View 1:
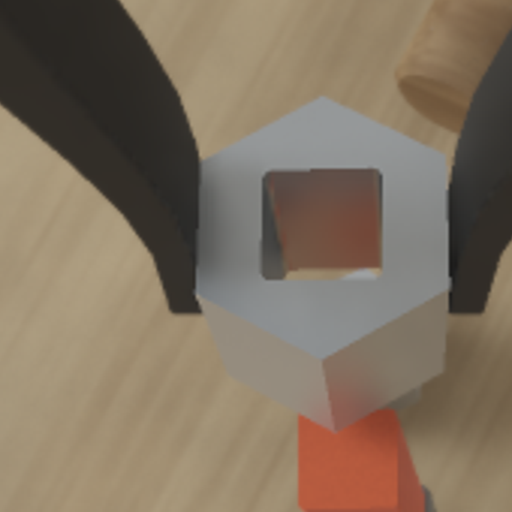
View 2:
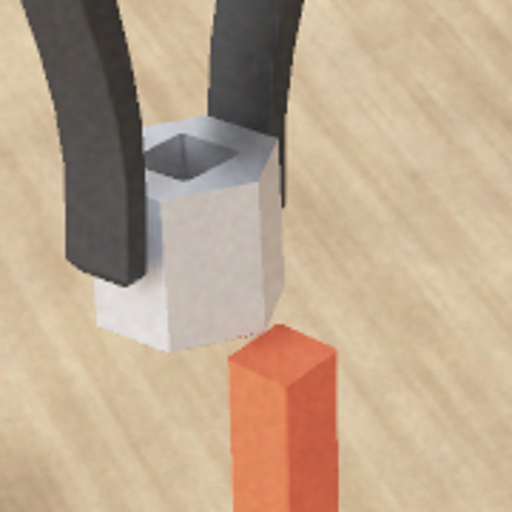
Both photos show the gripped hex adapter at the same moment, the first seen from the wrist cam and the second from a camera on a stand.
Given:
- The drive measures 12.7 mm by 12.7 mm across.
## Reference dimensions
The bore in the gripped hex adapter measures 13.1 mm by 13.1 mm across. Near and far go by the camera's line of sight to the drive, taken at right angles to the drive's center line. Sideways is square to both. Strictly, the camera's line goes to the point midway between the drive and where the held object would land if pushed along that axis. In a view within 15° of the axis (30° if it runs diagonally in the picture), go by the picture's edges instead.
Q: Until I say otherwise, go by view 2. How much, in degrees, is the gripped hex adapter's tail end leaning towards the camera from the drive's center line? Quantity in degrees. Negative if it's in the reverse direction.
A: -6.1
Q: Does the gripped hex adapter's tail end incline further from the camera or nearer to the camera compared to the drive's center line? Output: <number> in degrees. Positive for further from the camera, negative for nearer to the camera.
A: 6.1
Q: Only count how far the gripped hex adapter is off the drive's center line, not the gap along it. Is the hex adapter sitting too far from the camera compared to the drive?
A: Yes
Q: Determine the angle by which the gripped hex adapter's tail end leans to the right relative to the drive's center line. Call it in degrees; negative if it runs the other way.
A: -1.0
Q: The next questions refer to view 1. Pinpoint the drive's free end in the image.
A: (347, 459)
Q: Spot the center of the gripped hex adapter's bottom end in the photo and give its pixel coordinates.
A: (335, 316)
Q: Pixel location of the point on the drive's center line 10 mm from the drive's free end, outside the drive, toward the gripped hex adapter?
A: (337, 443)
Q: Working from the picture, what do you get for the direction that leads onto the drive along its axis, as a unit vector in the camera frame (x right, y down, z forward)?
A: [0.12, 0.21, 0.97]
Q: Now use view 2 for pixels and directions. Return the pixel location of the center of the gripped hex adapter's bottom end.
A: (192, 306)
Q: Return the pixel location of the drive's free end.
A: (282, 354)
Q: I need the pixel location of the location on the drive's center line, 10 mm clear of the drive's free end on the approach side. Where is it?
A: (281, 302)
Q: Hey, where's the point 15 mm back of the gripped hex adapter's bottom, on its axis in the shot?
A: (187, 224)
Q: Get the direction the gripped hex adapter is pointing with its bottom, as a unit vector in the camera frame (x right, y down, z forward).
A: [-0.02, 0.94, 0.35]
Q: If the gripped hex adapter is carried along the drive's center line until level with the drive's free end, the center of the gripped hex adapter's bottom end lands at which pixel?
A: (192, 318)
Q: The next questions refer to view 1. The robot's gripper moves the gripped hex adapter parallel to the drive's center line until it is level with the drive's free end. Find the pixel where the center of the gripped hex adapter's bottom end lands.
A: (337, 321)
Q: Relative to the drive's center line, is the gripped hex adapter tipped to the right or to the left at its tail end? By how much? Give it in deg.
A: 5.5 degrees right
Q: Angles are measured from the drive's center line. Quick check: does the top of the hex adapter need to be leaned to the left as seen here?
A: Yes.
